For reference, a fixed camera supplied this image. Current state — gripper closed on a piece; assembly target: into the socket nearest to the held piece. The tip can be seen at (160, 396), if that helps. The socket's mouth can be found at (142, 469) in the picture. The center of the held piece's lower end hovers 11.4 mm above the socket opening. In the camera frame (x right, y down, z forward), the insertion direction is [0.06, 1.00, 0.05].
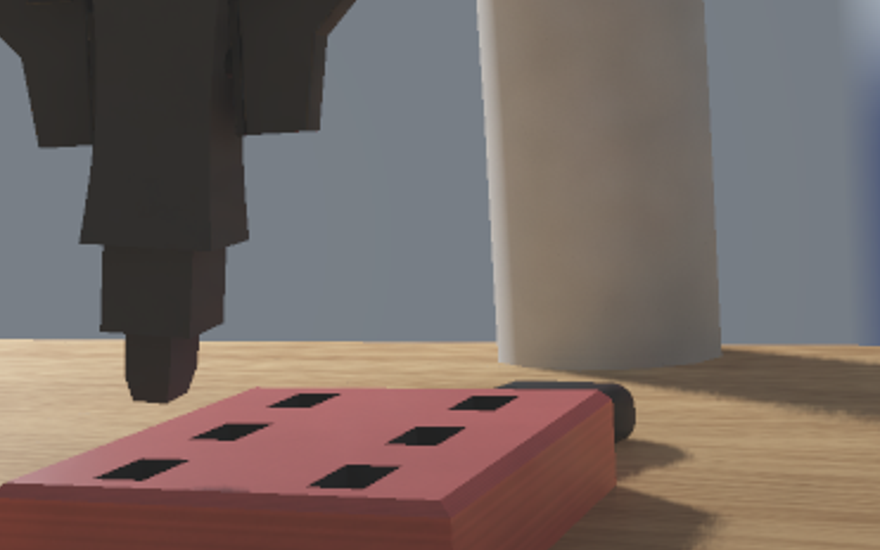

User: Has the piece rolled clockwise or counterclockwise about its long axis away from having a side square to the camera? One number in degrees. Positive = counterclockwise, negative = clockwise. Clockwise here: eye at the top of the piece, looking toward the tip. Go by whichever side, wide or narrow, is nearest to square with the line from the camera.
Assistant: -16
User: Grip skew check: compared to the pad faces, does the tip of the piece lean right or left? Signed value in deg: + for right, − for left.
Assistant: -6
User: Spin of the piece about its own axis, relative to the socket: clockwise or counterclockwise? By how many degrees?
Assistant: Counterclockwise, 9 degrees
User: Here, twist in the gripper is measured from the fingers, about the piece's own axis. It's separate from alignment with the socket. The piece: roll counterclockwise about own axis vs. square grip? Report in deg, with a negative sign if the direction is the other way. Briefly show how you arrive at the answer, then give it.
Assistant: Across its tip, its midline runs from (144, 395) to (177, 398)
Square in the fingers, that would run from (144, 395) to (177, 398)
So it's rolled about 0°
Answer: 0
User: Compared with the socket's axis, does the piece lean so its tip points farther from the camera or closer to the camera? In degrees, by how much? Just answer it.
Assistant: Farther, 2 degrees
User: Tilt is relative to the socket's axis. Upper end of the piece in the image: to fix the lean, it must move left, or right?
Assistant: left
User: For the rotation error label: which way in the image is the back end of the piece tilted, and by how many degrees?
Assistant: Right, 5°
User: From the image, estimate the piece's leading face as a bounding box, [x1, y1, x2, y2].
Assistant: [132, 389, 187, 404]
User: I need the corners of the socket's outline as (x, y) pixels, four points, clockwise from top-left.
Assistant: (91, 479), (142, 458), (191, 459), (143, 481)
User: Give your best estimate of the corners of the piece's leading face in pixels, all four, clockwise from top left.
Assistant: (132, 401), (155, 389), (187, 392), (166, 404)
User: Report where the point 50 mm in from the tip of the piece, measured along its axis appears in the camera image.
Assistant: (172, 71)
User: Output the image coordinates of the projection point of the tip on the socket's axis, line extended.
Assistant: (138, 396)
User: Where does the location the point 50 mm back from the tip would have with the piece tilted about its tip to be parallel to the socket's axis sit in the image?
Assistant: (141, 72)
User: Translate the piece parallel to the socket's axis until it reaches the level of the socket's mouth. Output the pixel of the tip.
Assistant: (165, 469)
